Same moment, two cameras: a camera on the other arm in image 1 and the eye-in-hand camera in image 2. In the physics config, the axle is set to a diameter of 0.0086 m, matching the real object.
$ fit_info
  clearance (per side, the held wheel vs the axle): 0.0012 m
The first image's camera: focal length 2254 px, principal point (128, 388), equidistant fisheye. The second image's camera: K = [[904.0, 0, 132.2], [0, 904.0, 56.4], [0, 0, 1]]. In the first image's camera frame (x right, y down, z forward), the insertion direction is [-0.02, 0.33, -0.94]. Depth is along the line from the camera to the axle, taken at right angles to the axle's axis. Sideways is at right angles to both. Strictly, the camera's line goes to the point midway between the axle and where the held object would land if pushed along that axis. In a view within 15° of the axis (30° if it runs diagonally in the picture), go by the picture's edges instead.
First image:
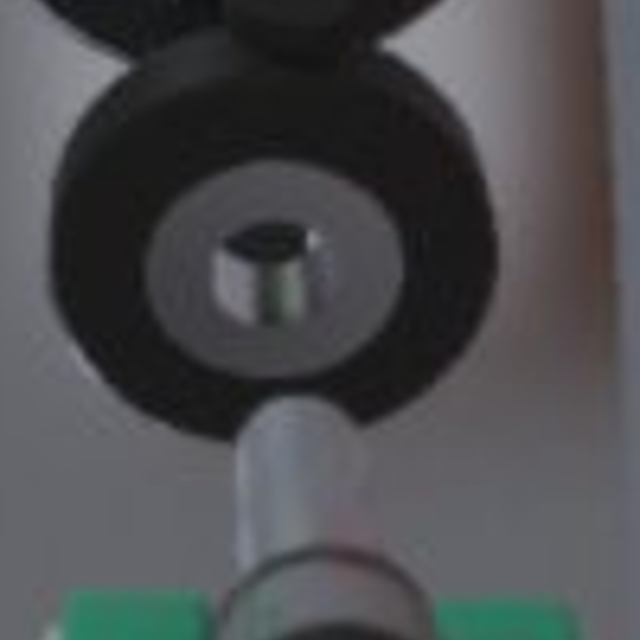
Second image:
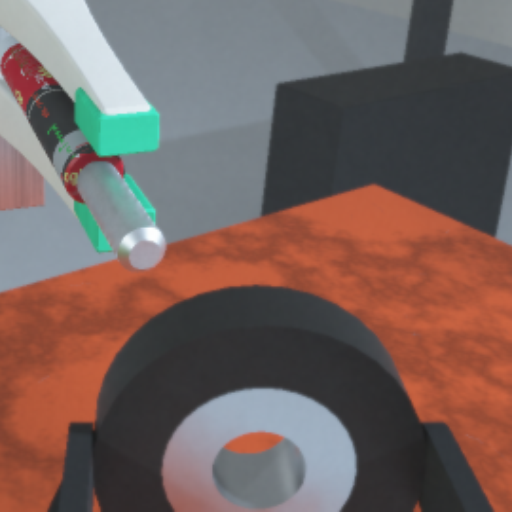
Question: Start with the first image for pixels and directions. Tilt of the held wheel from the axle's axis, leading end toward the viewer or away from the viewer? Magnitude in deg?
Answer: 18 deg away
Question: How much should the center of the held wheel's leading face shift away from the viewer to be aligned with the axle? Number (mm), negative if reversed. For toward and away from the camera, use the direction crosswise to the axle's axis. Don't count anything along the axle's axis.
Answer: 0.0
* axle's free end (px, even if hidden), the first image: (297, 447)
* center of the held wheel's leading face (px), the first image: (274, 274)
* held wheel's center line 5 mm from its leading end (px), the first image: (271, 242)
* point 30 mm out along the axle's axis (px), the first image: (279, 315)
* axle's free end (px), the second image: (144, 254)
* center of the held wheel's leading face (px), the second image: (249, 417)
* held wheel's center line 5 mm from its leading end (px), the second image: (254, 445)
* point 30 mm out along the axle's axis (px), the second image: (214, 362)
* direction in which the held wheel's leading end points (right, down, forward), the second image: [0.00, -0.29, 0.96]
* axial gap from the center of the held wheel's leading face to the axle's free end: 41.5 mm
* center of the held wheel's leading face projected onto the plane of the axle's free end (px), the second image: (144, 254)
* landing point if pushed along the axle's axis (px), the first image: (298, 447)
